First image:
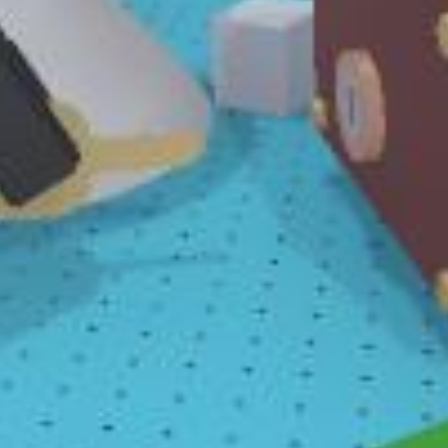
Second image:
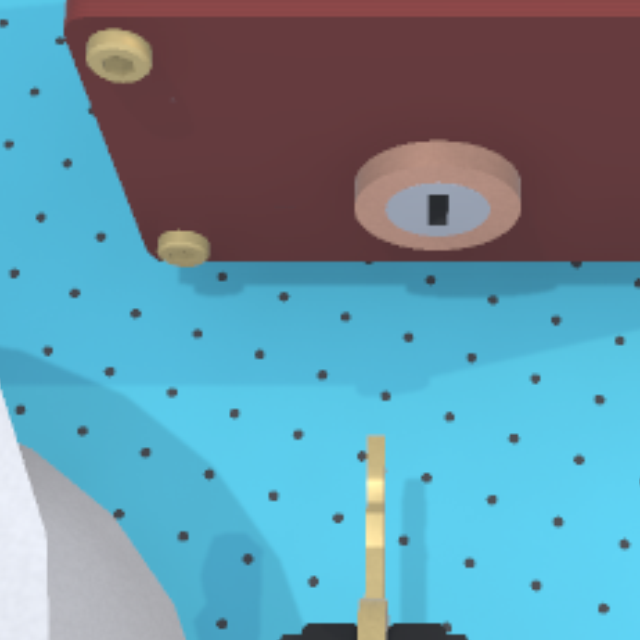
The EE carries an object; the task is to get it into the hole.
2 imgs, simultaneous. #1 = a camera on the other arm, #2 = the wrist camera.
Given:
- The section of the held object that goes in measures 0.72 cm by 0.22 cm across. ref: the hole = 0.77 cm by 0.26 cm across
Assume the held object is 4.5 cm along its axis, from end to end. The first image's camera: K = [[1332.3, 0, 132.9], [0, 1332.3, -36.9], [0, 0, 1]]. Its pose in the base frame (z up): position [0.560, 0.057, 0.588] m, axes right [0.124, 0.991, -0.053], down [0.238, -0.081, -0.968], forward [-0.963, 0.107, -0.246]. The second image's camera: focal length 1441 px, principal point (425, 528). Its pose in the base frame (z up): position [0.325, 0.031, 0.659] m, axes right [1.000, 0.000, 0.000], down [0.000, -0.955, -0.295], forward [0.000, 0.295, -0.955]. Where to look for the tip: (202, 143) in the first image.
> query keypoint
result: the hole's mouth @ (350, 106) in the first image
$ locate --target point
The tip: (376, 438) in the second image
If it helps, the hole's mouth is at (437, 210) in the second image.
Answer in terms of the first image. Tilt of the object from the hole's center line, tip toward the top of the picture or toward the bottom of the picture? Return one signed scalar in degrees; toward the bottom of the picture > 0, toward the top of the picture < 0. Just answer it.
0

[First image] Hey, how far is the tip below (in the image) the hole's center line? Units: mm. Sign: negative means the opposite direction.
4.5

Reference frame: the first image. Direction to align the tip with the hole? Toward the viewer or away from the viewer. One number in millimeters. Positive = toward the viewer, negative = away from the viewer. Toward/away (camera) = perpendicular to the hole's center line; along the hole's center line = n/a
10.1
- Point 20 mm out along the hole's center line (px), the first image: (247, 115)
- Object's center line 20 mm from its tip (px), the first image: (100, 153)
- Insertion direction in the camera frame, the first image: [0.99, -0.08, 0.11]
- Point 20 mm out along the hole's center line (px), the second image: (438, 356)
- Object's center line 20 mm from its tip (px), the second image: (375, 593)
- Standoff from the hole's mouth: 27.6 mm
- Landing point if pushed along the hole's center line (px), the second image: (378, 240)
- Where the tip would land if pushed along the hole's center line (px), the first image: (340, 130)

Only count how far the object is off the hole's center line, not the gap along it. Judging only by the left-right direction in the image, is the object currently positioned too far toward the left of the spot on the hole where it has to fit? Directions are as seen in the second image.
Yes

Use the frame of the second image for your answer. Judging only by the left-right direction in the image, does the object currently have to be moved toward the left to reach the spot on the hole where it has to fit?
No
